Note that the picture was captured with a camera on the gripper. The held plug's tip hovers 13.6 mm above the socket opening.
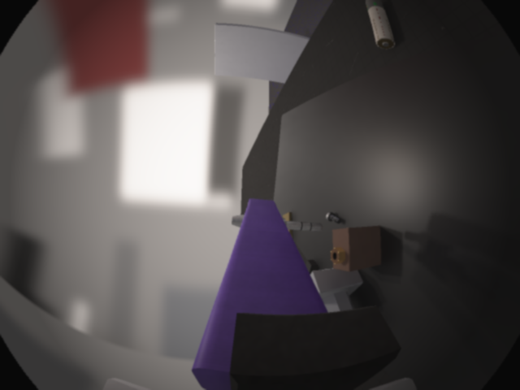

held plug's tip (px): [321, 227]
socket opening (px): [334, 256]
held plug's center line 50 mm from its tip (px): [258, 222]
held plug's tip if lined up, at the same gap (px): [320, 257]
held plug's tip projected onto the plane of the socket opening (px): [335, 226]
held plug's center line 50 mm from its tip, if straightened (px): [258, 228]
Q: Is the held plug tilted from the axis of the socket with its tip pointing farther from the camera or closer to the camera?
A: closer
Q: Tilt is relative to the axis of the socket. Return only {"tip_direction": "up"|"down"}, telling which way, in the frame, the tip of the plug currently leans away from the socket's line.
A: {"tip_direction": "down"}
